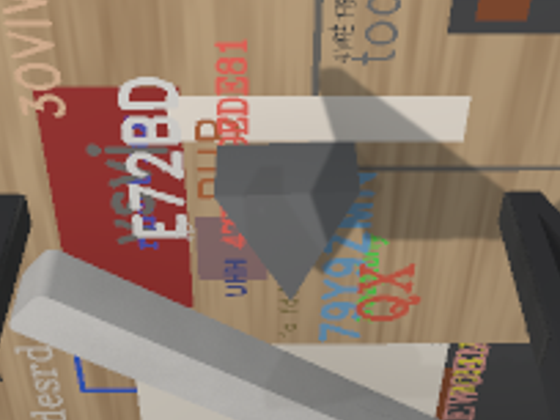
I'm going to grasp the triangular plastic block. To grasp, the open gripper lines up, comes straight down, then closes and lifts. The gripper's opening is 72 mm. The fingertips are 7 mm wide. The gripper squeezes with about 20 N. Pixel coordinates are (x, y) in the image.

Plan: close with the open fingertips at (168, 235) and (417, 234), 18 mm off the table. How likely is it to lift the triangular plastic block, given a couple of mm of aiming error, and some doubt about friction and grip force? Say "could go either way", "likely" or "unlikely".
could go either way
